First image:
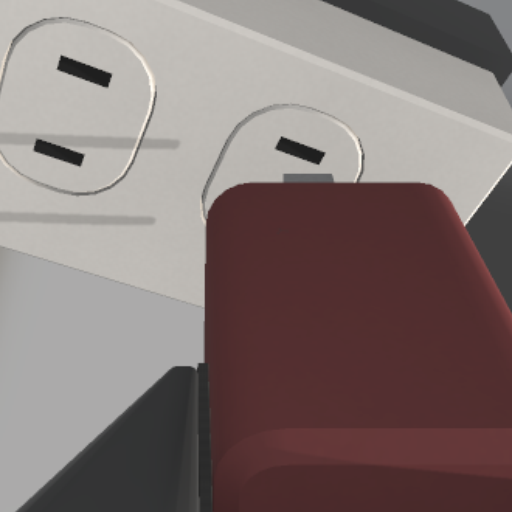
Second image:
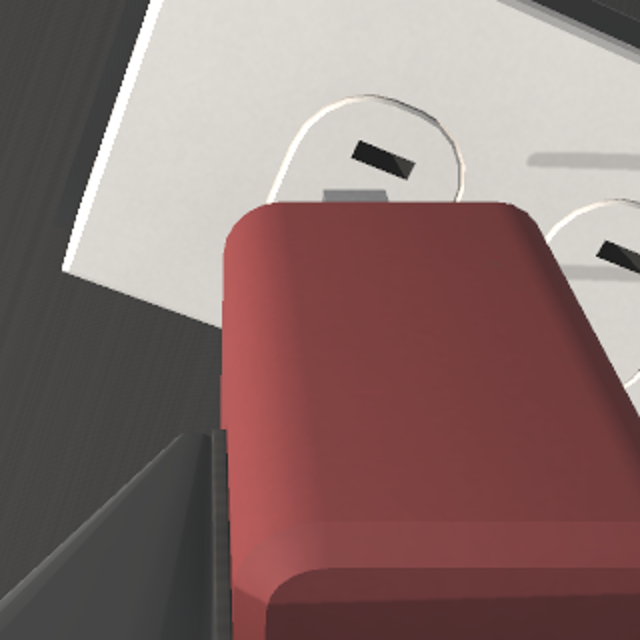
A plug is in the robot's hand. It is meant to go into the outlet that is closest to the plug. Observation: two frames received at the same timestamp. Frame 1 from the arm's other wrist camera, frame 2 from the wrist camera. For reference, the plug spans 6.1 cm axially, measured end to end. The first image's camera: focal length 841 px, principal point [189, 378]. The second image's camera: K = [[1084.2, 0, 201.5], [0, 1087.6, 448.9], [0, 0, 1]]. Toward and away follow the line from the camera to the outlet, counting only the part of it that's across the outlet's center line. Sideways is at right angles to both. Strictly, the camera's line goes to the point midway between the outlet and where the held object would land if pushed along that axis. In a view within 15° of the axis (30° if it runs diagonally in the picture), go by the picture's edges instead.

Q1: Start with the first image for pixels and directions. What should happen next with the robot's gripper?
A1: Tilt the plug's back end 7° farther from the camera, pivoting on its leading end. Turn it 21° clockwise, as seen from its back end. Move the plug 2 mm left. Then guide it straight in.
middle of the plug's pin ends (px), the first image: [302, 221]
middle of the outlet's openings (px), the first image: [280, 187]
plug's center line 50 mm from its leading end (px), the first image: [362, 487]
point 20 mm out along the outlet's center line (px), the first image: [291, 274]
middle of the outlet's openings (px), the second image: [358, 212]
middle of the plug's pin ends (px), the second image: [348, 251]
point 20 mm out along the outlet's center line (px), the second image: [385, 279]
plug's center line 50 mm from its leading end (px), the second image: [424, 595]
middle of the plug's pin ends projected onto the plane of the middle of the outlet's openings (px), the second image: [337, 220]
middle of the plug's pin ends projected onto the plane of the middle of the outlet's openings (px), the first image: [296, 181]
